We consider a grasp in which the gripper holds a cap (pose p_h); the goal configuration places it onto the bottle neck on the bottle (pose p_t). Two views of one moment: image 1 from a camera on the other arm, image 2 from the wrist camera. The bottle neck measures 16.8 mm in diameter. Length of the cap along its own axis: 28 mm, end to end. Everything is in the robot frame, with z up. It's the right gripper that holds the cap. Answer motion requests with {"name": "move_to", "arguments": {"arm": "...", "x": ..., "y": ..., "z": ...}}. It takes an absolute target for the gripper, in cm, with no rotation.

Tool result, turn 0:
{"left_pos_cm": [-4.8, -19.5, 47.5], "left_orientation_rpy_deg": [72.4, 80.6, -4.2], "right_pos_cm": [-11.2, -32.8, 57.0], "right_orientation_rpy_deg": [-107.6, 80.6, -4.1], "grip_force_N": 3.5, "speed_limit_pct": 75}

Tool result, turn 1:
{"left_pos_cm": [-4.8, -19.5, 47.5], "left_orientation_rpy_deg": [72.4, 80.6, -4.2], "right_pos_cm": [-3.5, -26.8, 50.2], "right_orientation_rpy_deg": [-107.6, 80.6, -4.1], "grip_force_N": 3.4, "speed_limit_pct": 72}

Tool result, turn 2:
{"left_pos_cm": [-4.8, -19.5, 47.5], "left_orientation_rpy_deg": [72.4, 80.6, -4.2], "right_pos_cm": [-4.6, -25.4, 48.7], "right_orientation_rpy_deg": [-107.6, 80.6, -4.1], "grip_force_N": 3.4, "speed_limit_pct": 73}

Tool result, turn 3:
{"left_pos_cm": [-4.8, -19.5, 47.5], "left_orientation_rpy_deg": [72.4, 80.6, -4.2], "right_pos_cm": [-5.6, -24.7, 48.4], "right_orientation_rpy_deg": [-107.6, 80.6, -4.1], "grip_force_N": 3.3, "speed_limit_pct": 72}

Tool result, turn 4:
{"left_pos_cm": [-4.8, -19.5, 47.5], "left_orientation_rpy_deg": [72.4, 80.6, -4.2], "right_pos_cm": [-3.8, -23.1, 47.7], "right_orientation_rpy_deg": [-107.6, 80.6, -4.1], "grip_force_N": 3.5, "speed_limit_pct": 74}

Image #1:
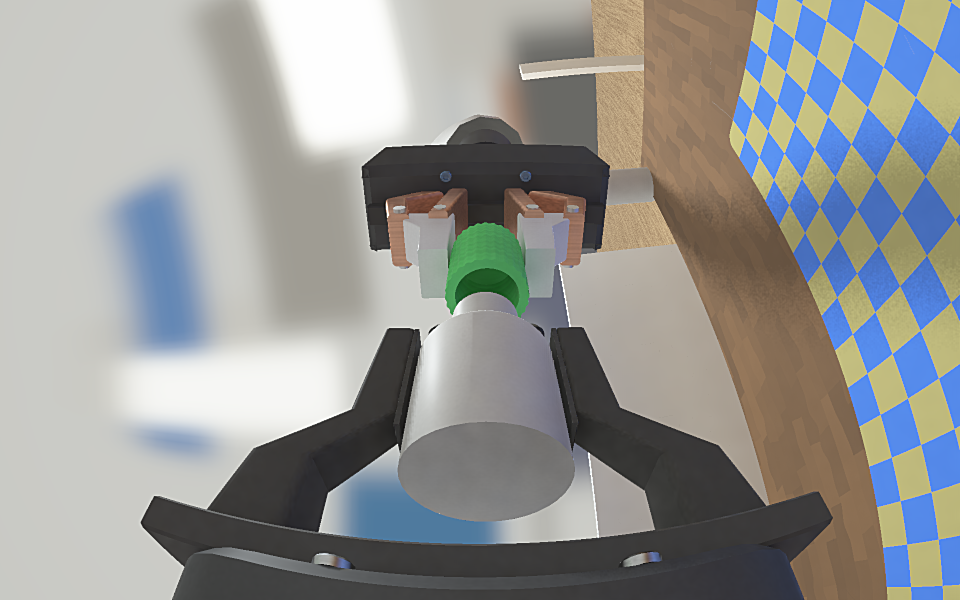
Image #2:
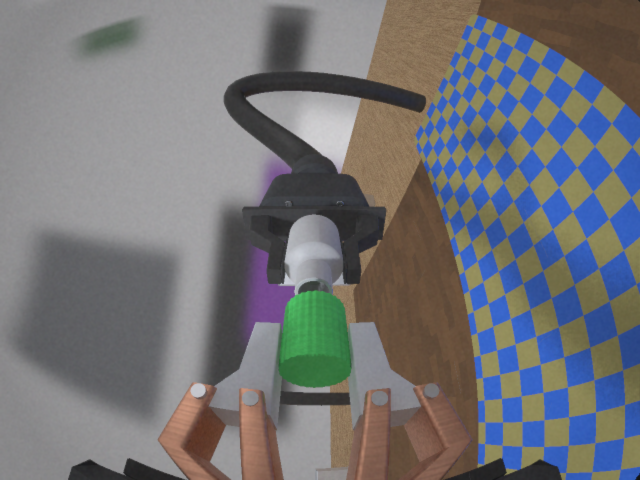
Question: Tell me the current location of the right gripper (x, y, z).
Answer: [-3.8, -23.1, 47.7]

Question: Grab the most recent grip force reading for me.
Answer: 3.5 N

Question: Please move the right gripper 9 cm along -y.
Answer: {"name": "move_to", "arguments": {"arm": "right", "x": -3.8, "y": -32.1, "z": 47.7}}
